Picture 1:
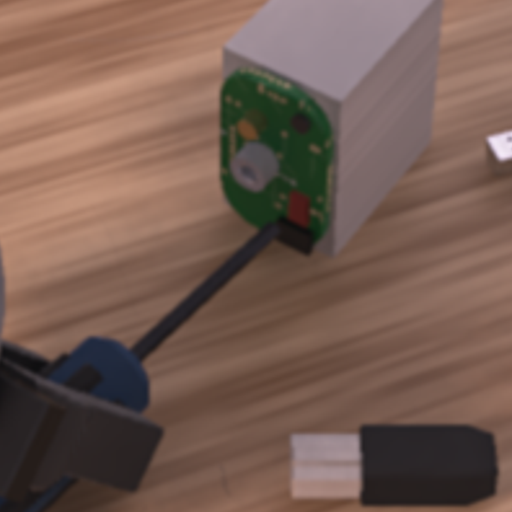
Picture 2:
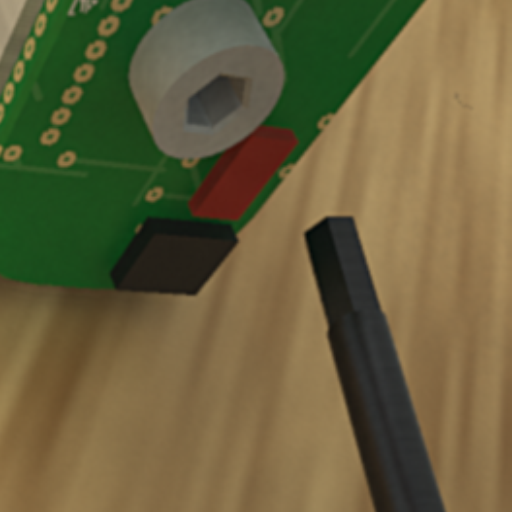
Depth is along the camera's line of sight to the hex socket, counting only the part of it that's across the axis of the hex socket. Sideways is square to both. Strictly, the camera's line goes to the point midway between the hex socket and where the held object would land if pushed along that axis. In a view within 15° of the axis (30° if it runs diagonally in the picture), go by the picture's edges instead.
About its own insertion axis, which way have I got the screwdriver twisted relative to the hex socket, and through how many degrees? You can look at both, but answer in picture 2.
Counterclockwise, through 14 degrees.
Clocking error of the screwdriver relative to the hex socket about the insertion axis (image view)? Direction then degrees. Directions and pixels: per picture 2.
CCW 14 deg
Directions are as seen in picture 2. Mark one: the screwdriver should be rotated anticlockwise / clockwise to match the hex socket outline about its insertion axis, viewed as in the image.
clockwise
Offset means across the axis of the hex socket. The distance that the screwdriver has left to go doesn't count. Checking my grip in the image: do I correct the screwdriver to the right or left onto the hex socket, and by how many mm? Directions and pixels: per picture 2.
Left, 2.8 mm
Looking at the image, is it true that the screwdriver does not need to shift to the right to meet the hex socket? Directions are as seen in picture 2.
Yes
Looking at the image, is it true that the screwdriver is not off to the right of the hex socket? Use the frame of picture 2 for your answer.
No
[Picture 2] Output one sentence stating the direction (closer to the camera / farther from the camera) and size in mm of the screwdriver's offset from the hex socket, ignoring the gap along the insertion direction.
The screwdriver is 12.9 mm farther from the camera.
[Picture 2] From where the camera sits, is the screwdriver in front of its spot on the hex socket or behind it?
behind
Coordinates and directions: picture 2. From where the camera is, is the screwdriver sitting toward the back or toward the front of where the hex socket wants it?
back
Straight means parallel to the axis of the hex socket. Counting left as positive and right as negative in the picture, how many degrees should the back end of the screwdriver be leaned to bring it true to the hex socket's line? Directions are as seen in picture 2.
-8°
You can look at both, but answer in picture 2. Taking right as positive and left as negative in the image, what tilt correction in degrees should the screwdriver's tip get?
-8°
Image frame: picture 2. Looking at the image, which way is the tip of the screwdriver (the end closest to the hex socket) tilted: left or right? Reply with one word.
right
